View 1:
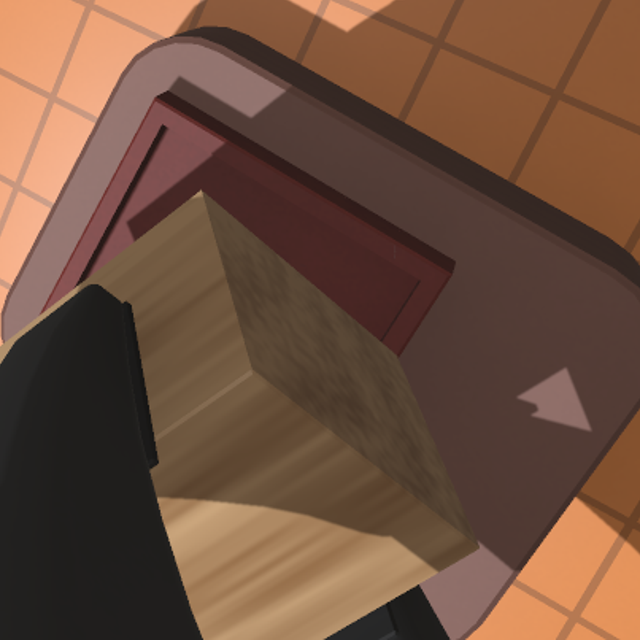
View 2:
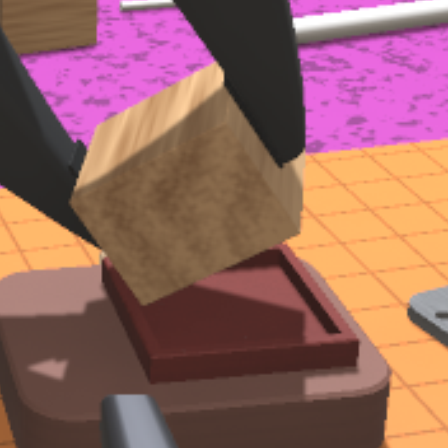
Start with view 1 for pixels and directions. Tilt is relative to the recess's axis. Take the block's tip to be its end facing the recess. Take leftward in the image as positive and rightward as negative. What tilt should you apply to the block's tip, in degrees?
-23.9°
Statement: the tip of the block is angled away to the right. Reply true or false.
false
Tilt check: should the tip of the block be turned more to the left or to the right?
right
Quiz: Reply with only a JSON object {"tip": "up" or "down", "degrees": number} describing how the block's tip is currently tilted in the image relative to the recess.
{"tip": "up", "degrees": 23.0}
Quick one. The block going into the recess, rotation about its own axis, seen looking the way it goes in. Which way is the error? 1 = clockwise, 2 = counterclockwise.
1
